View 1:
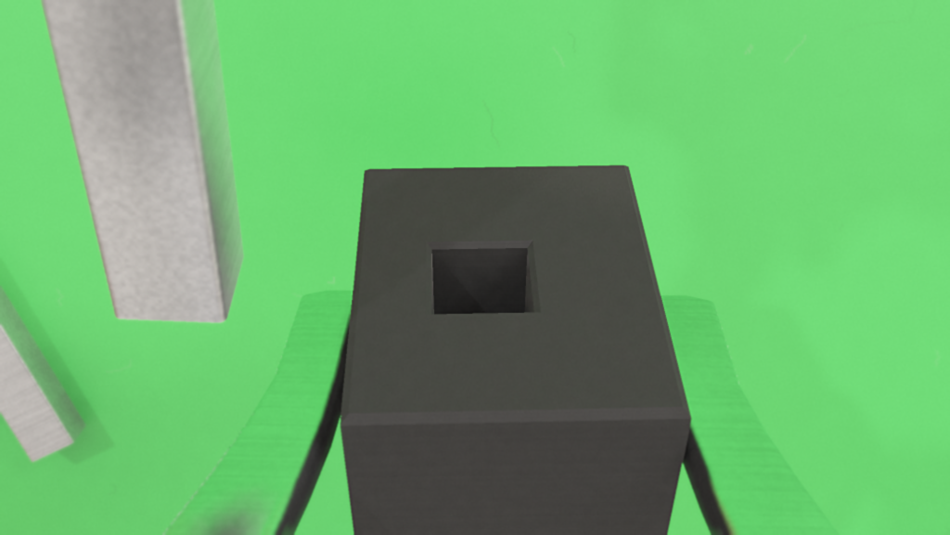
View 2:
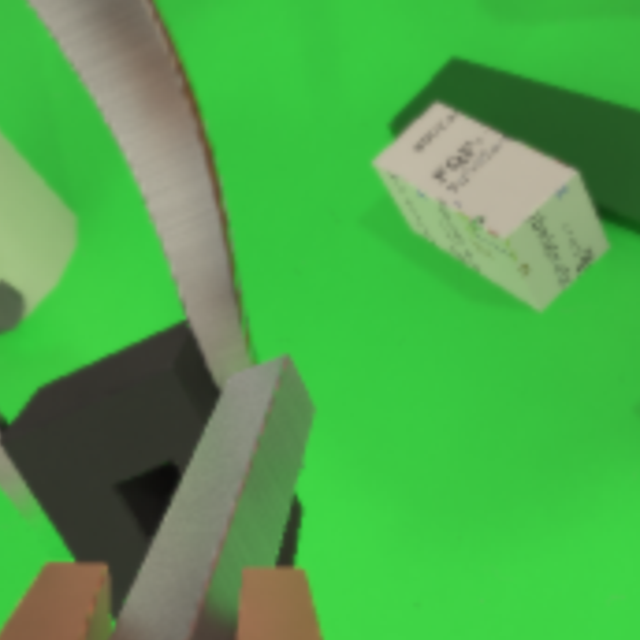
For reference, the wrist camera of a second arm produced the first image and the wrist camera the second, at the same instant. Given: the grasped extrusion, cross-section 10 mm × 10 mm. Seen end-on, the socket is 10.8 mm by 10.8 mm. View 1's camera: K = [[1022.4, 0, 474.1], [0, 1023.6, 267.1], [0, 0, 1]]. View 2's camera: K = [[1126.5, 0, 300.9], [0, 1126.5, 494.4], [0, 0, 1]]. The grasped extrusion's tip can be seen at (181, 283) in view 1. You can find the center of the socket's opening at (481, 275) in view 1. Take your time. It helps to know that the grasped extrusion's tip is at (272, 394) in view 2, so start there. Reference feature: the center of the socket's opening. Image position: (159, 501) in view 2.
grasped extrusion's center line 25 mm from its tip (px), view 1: (139, 38)
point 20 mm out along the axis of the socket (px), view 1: (482, 118)
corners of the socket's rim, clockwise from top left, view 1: (431, 245), (527, 243), (534, 308), (431, 310)
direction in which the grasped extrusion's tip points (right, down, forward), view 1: [-0.05, 0.76, 0.64]
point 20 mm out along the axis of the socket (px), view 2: (134, 563)
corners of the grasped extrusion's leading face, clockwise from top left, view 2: (227, 376), (289, 352), (317, 412), (256, 435)
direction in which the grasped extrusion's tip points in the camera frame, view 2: [0.12, -0.47, 0.88]
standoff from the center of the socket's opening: 0.0104 m
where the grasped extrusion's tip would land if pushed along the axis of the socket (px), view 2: (279, 369)
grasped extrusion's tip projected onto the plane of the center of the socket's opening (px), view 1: (200, 362)
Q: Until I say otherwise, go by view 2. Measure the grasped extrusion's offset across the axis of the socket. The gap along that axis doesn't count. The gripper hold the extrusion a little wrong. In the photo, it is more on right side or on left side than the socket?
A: Right side
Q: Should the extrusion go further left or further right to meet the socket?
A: left
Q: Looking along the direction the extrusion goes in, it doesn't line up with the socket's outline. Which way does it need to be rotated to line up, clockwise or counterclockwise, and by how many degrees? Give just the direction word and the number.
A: counterclockwise 2
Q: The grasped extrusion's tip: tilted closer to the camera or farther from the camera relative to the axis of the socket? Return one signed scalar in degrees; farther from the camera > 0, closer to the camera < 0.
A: -2
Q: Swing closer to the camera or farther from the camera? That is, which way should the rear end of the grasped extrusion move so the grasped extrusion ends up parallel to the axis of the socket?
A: closer
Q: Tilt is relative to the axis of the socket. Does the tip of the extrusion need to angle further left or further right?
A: Further left
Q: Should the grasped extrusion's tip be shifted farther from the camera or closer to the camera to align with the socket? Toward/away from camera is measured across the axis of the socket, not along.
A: farther
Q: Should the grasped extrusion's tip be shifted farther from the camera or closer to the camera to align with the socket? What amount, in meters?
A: farther, 0.0288 m
